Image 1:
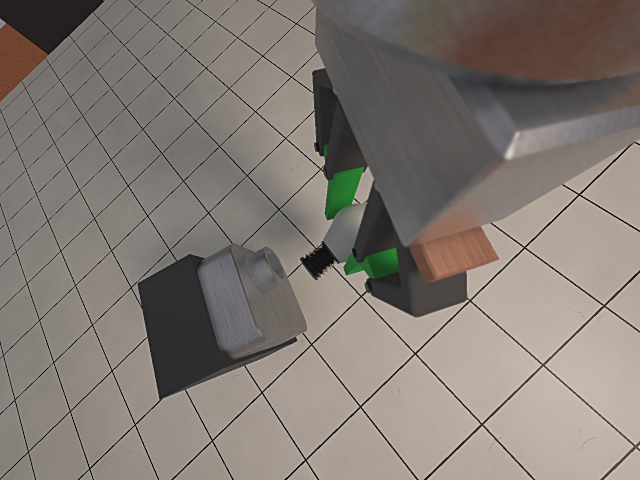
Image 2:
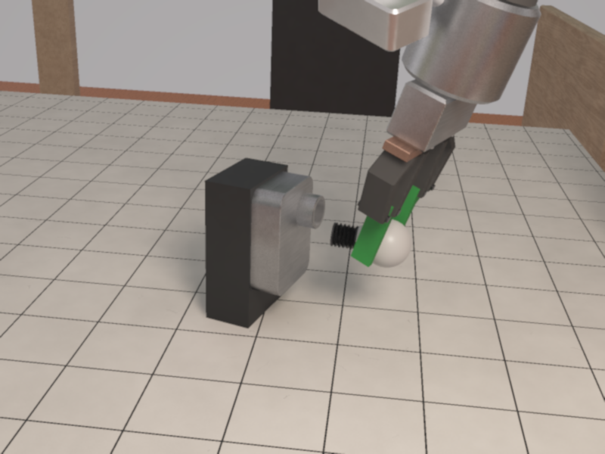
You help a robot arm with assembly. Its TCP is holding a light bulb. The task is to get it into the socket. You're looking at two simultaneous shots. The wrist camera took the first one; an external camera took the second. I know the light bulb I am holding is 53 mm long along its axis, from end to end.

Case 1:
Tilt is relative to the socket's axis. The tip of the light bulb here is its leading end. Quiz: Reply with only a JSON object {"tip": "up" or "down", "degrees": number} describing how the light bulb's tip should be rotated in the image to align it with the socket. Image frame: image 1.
{"tip": "up", "degrees": 9}

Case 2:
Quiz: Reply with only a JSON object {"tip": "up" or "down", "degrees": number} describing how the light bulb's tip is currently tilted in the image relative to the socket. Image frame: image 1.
{"tip": "down", "degrees": 9}

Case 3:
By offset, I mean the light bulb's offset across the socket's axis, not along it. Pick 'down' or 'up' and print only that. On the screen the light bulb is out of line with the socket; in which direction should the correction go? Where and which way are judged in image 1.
up

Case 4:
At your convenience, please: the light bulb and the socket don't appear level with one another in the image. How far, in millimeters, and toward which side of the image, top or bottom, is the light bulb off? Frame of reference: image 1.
Toward the bottom, 11.1 mm

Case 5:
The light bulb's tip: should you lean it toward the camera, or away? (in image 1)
away

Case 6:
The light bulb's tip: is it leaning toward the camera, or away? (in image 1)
toward

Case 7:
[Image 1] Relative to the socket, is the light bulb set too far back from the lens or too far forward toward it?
Too far back from the lens, 7.1 mm.

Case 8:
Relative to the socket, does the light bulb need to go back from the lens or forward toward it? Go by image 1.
Forward toward the lens, 7.1 mm.

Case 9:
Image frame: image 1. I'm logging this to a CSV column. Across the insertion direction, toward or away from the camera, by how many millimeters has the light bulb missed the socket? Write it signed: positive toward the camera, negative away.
-7.1
